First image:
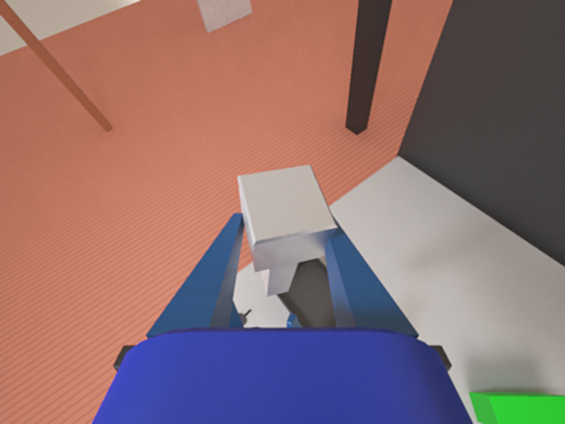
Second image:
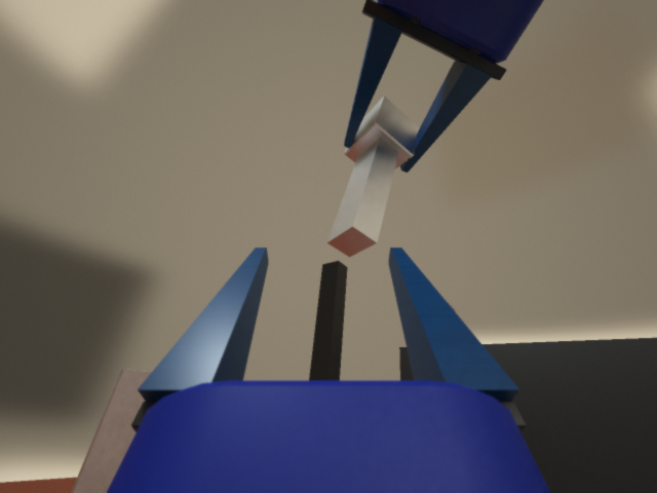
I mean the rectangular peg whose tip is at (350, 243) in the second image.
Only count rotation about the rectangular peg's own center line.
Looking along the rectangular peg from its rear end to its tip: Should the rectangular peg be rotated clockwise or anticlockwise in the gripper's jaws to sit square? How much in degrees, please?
Clockwise, 15.2°
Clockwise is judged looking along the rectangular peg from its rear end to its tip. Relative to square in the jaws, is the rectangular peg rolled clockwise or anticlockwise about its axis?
Anticlockwise
